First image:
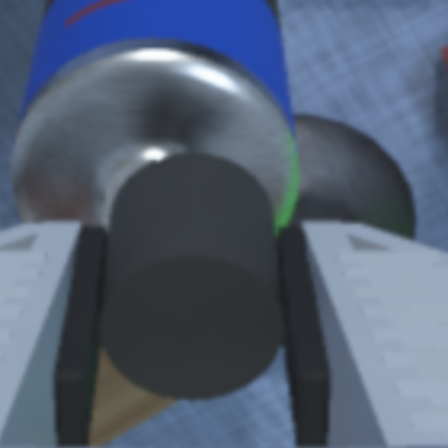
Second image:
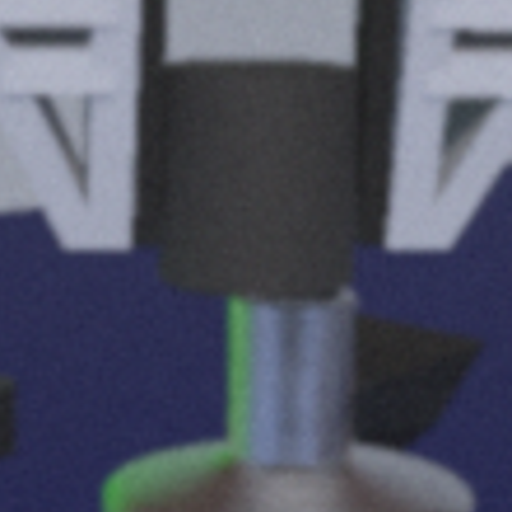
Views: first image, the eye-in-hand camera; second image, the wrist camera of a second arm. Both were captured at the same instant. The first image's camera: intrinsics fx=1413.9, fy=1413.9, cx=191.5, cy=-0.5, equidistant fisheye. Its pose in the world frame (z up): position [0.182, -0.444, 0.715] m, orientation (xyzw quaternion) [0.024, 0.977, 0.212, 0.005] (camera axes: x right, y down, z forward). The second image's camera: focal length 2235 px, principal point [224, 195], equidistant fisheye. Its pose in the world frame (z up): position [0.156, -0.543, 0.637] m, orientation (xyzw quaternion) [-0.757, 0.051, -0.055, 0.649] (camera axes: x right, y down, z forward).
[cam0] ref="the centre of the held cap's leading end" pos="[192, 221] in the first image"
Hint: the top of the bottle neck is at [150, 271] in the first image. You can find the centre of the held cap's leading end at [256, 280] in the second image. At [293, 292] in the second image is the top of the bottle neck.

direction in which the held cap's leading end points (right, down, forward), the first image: [0.00, -0.41, 0.91]
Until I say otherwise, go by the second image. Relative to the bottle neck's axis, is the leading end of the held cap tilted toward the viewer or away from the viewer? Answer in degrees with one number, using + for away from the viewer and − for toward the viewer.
0
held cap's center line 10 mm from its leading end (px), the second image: [258, 154]
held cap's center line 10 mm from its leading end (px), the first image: [192, 283]
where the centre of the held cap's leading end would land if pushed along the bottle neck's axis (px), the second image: [255, 312]
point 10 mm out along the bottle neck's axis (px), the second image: [295, 173]
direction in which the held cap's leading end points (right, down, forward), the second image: [-0.02, 0.99, 0.15]
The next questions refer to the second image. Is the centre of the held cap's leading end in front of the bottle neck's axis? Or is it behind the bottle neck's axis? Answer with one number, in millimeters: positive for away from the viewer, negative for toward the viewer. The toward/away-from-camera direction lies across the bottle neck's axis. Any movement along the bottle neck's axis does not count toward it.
-8
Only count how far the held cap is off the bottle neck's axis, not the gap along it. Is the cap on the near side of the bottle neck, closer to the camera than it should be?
Yes
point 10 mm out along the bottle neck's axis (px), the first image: [148, 334]
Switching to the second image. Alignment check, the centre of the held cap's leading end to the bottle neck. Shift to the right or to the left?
right
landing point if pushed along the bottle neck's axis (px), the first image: [192, 206]
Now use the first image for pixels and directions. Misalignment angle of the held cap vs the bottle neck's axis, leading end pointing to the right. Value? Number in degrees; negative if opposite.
0
